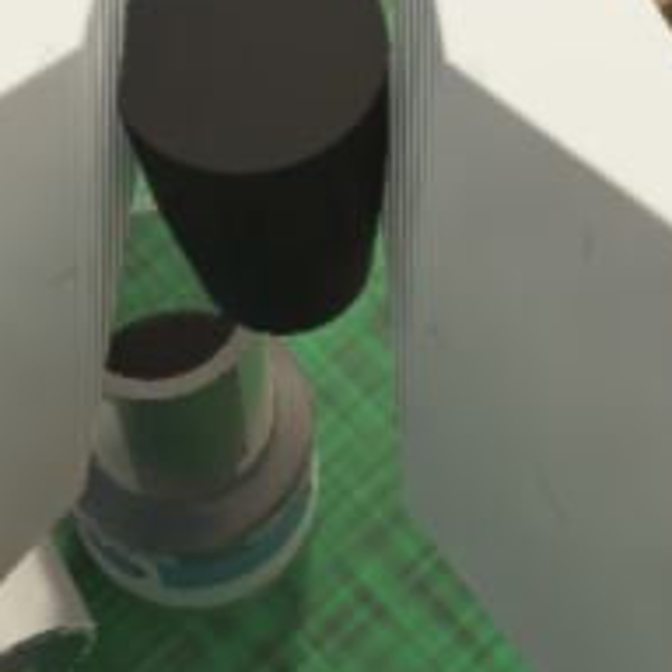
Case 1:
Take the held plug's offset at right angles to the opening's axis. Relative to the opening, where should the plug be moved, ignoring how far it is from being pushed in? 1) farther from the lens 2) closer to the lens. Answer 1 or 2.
1

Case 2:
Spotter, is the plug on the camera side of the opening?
Yes

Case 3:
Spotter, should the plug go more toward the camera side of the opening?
No

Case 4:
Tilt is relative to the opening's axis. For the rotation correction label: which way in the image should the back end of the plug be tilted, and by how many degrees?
Right, 3°

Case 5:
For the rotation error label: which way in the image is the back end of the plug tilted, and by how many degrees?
Left, 3°

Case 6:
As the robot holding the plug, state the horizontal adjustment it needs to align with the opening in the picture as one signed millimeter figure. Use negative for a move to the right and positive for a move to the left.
+9 mm
